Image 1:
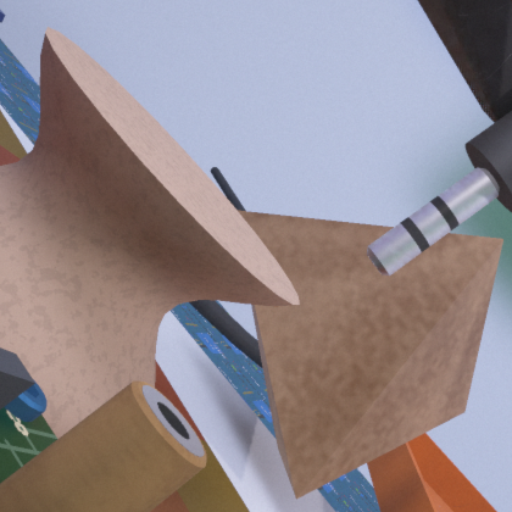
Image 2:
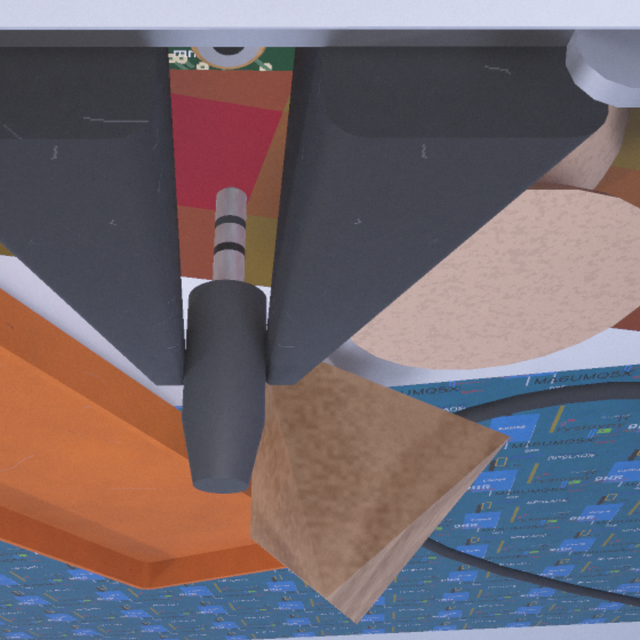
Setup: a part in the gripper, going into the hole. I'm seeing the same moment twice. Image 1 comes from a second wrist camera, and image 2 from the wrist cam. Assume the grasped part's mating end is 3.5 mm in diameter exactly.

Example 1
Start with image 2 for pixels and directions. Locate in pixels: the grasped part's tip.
(231, 193)

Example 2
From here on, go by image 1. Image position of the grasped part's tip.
(374, 264)

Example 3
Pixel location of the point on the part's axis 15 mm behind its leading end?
(499, 173)

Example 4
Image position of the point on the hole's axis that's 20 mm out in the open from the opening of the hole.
(355, 276)

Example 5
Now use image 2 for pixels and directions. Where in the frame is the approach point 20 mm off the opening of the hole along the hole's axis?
(231, 175)

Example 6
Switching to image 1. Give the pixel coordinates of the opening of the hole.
(173, 420)

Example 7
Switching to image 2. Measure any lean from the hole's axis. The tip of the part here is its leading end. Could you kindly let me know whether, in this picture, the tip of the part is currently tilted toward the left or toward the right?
The tip is tilted toward the right.

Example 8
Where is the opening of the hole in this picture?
(228, 42)

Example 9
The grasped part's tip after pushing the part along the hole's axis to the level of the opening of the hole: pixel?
(228, 46)

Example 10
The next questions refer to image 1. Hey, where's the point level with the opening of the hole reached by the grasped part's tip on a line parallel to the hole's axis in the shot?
(176, 421)

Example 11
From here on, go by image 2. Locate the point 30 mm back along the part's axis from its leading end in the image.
(222, 436)

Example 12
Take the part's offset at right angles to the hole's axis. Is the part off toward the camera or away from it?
away
